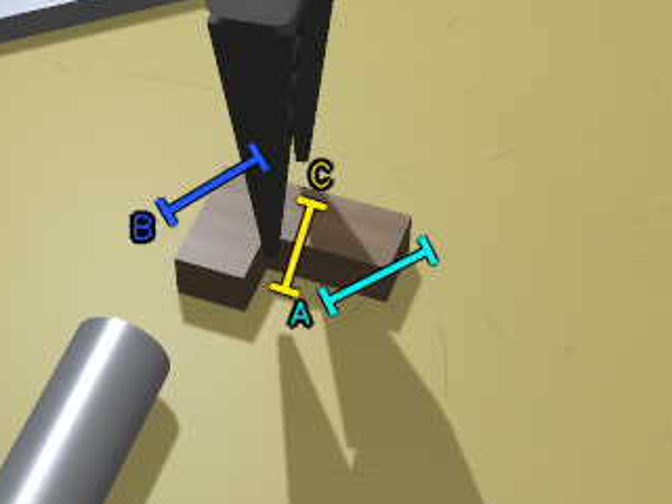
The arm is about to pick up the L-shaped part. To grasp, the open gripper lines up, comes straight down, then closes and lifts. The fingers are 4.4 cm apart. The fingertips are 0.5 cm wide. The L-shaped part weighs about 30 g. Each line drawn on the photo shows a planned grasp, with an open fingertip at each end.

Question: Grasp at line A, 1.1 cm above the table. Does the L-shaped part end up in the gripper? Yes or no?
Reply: No
